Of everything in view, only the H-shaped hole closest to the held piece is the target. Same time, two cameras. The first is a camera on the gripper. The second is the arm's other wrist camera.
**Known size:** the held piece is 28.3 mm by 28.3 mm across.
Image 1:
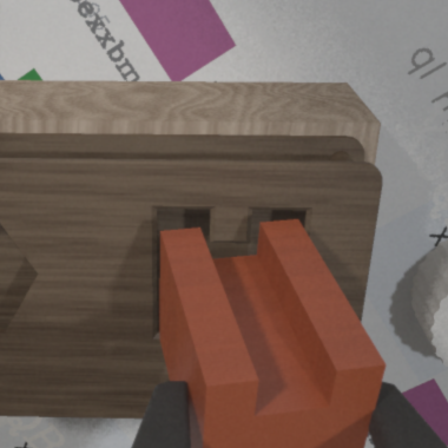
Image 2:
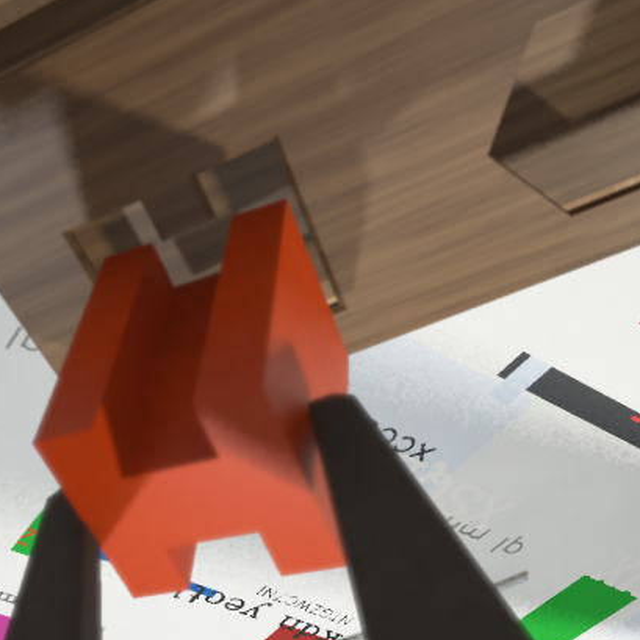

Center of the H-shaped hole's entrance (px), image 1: (228,276)
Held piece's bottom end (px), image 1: (226,281)
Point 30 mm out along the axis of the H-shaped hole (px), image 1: (237,357)
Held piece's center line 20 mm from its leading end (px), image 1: (251,345)
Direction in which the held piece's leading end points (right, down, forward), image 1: [-0.17, -0.57, 0.81]
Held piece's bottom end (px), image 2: (227,308)
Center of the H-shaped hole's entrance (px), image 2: (209,272)
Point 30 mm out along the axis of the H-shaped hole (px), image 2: (236,402)
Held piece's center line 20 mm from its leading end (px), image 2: (212,390)
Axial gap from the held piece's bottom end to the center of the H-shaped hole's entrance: 6.6 mm
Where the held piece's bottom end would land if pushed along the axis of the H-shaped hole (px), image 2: (222,282)
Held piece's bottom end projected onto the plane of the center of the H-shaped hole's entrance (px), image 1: (224,266)
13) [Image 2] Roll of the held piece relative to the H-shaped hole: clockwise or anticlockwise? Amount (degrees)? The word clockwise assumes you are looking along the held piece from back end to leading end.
0°
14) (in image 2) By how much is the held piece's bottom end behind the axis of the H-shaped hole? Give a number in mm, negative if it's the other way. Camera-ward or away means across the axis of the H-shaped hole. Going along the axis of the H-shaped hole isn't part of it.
2.4
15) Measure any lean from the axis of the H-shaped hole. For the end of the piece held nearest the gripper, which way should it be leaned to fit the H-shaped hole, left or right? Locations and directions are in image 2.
right
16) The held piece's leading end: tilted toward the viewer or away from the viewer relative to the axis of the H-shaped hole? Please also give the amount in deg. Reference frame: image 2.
Away, 5°
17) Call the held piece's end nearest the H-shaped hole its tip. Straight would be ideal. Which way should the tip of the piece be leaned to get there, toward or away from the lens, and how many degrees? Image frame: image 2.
Toward the lens, 5°
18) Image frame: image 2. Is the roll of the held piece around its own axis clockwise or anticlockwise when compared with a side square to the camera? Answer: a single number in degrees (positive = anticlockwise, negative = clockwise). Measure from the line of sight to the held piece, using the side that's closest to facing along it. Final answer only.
30
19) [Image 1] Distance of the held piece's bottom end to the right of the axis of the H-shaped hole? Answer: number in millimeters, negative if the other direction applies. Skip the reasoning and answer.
-0.6
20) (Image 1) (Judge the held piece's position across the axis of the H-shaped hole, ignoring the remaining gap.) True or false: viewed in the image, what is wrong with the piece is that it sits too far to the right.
False
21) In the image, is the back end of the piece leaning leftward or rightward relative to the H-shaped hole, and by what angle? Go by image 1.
Rightward, 10°
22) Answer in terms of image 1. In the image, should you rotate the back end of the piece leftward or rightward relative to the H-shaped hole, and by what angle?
Leftward, 10°
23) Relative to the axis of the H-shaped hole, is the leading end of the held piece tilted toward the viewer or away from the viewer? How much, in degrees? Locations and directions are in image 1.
Toward, 9°
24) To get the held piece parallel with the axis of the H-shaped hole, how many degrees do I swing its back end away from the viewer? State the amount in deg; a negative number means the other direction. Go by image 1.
-9
